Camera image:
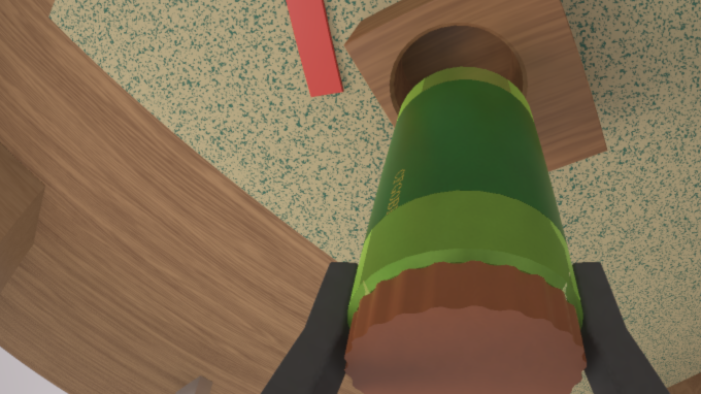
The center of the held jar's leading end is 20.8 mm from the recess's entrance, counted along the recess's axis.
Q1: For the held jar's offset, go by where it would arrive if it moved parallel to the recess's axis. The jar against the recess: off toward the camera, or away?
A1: away
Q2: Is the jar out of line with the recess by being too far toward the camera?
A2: No
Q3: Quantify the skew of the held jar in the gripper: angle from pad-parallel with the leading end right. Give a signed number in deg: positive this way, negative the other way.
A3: 0
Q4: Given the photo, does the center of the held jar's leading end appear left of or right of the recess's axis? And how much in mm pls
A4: right, 1.7 mm
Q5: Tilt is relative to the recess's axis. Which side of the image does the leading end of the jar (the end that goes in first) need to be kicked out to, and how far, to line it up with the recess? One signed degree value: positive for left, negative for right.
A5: 2°
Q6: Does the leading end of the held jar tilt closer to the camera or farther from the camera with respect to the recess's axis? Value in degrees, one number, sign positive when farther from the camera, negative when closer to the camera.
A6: 1
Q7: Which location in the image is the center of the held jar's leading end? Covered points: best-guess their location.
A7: [465, 128]
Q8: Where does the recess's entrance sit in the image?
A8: [458, 88]
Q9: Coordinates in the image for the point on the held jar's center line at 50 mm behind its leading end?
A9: [465, 194]
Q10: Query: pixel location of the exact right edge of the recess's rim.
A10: [523, 84]
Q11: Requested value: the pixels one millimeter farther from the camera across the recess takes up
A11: 1.9
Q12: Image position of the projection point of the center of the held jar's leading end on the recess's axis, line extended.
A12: [460, 107]
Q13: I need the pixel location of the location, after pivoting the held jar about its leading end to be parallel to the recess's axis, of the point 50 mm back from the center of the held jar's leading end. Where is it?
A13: [470, 194]
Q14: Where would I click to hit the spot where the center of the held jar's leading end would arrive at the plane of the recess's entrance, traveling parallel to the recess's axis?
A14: [463, 108]
